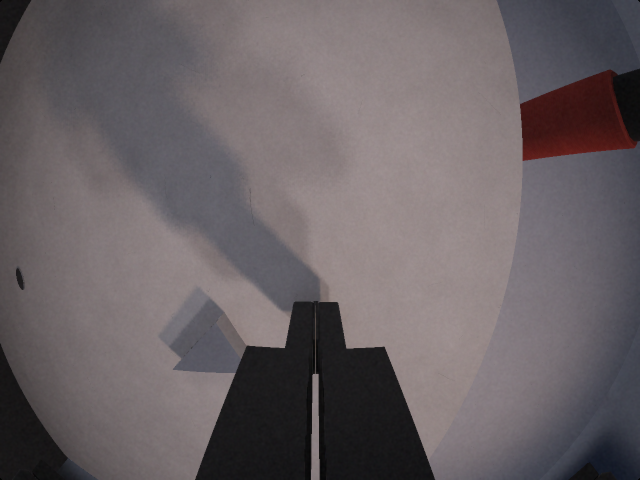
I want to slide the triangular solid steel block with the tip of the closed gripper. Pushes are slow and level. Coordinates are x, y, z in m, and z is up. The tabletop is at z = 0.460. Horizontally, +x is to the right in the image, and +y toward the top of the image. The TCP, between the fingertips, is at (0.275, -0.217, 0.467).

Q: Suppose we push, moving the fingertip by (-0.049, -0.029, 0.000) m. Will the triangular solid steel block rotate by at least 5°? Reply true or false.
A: true

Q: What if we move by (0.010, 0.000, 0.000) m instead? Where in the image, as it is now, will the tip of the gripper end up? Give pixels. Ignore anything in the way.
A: (335, 316)

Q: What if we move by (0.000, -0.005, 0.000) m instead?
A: (315, 325)
